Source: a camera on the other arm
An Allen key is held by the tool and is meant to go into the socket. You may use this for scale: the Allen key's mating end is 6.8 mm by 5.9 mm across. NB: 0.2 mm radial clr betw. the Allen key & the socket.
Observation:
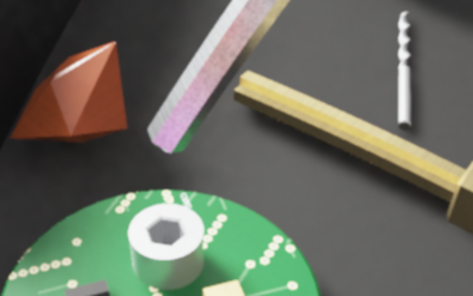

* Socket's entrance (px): (166, 230)
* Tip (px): (164, 141)
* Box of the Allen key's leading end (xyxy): [149, 131, 178, 152]
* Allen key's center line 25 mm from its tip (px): (248, 17)
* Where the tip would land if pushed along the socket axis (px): (170, 245)
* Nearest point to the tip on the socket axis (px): (159, 127)
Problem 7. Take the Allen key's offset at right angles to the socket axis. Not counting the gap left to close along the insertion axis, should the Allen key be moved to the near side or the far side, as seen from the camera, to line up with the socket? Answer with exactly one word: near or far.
far
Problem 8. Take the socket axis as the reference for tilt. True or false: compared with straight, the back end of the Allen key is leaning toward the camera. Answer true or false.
false
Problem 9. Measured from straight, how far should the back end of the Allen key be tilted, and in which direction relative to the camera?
8°, toward the camera
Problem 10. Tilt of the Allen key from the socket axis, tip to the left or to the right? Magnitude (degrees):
Left, 32°
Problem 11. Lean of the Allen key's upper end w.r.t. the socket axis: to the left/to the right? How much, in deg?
Right, 32°
